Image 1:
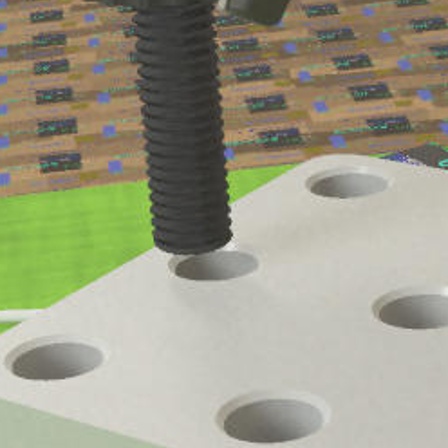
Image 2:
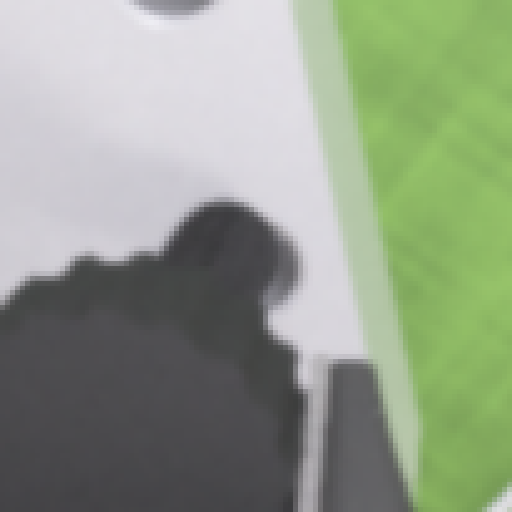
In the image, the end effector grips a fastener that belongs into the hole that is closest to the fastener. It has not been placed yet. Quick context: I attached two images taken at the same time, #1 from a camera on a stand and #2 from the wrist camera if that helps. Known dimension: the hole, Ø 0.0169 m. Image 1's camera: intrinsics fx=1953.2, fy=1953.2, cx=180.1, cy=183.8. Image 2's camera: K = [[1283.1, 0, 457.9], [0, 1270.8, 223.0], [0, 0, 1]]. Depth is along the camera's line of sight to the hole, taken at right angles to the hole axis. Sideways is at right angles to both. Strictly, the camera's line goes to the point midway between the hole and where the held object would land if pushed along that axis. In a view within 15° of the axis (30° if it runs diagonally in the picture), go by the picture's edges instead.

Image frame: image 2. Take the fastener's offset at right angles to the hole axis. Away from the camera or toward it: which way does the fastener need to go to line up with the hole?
away
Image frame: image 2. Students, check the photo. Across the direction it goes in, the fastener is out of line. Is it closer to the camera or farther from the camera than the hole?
Closer
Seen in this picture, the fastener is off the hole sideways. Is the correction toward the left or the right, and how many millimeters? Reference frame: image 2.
Toward the right, 4 mm
